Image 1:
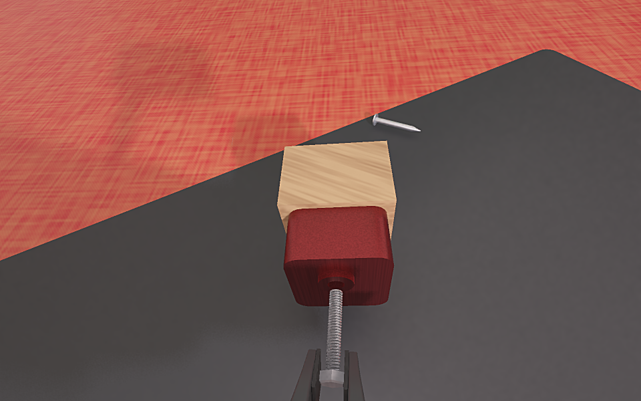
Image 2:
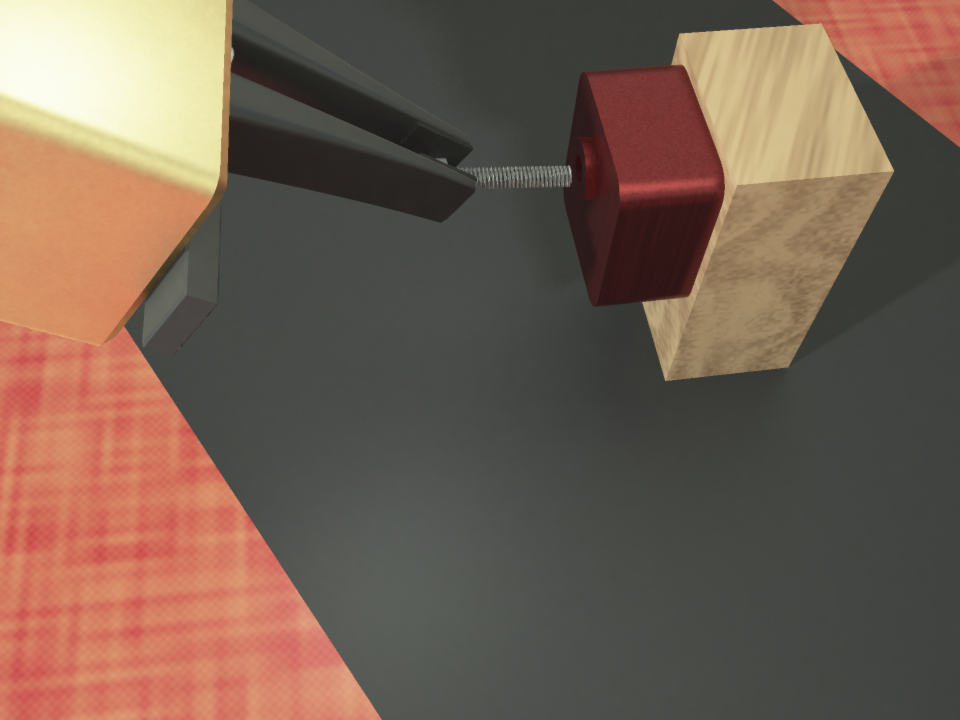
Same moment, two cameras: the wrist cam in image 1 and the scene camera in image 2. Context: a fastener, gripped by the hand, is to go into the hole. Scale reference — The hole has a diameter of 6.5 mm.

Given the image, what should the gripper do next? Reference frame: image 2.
Tilt the fastener's tail end 4° down in the image, pivoting on its tip. Shift the fastener 1 mm up in the image and 2 mm closer to the camera. Then slide it straight in.
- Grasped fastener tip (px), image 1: x=336, y=292
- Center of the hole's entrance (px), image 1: x=336, y=284
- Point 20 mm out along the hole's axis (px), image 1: x=336, y=340
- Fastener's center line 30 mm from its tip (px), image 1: x=332, y=380
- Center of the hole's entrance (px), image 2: x=578, y=169
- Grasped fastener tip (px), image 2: x=569, y=176
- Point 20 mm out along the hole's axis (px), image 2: x=490, y=176
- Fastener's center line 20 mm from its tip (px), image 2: x=481, y=177
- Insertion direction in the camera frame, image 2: [0.99, -0.11, 0.12]
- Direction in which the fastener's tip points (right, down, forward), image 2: [0.99, -0.04, 0.13]
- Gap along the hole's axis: 2 mm
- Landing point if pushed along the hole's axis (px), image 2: x=577, y=175
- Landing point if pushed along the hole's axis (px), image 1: x=336, y=287
